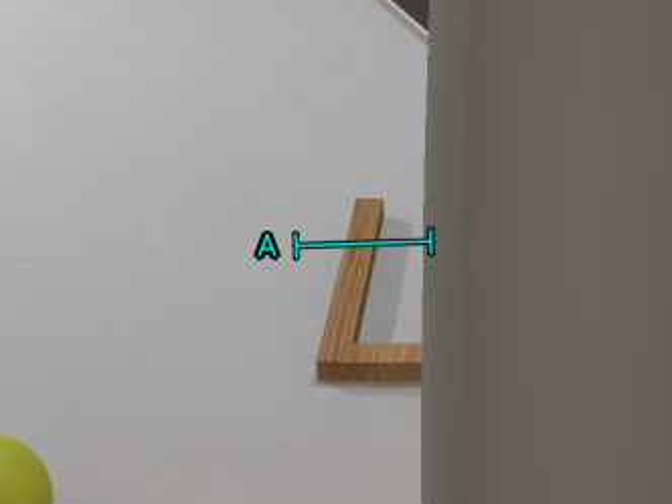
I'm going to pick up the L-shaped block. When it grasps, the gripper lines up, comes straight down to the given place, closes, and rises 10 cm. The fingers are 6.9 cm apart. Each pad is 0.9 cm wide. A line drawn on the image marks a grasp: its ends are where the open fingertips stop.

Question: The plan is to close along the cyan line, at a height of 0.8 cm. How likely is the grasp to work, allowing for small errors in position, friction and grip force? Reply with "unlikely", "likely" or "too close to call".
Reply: likely
